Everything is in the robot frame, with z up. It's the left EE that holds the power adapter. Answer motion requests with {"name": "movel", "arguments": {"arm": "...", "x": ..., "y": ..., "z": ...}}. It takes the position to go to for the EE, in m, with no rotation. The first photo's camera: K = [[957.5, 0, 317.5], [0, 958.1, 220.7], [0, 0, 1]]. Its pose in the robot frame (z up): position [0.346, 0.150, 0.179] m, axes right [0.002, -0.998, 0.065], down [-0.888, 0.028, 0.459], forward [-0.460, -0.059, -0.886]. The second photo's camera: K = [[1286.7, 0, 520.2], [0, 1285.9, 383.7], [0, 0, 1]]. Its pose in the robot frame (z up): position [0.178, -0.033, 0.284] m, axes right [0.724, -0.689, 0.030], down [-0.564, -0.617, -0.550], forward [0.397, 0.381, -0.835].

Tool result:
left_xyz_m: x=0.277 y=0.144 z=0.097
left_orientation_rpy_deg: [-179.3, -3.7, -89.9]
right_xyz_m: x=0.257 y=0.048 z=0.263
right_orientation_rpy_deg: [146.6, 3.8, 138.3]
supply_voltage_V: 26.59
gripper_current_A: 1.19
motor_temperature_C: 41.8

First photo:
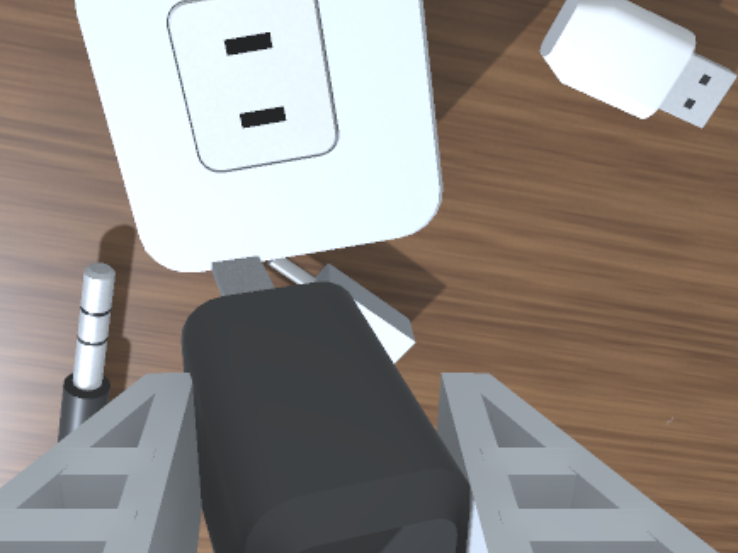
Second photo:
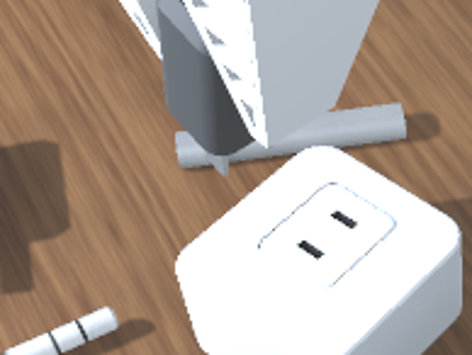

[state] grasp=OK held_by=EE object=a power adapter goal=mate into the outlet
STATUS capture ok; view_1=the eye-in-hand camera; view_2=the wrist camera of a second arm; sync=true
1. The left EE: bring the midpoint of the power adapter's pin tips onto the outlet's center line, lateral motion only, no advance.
{"name": "movel", "arguments": {"arm": "left", "x": 0.295, "y": 0.141, "z": 0.097}}
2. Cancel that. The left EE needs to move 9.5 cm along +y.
{"name": "movel", "arguments": {"arm": "left", "x": 0.277, "y": 0.239, "z": 0.097}}
